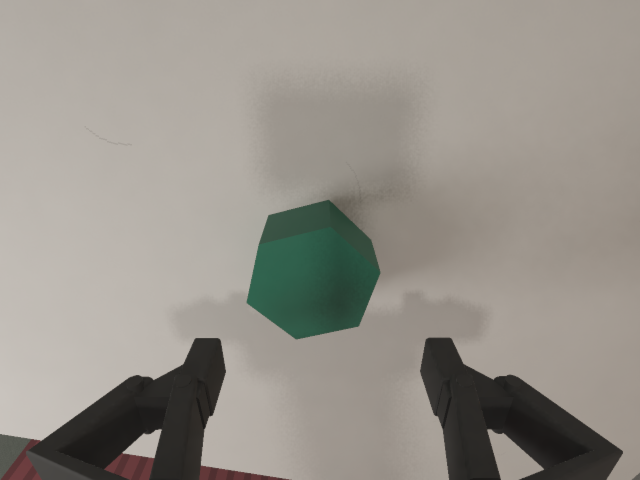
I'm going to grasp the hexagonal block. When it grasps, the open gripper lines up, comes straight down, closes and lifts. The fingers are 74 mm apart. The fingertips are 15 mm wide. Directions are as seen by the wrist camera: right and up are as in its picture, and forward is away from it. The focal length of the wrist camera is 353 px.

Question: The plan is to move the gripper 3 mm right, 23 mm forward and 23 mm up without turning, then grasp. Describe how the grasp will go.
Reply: It's held firmly, and lifts cleanly.

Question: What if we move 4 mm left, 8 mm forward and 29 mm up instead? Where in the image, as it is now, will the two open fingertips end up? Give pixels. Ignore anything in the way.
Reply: (219, 275) and (406, 275)

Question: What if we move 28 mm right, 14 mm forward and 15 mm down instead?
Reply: (301, 381) and (480, 380)

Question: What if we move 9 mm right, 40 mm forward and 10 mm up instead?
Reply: (265, 308) and (417, 308)

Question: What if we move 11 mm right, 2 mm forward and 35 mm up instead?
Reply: (255, 260) and (450, 260)

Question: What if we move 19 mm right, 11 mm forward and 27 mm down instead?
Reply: (277, 412) and (461, 412)
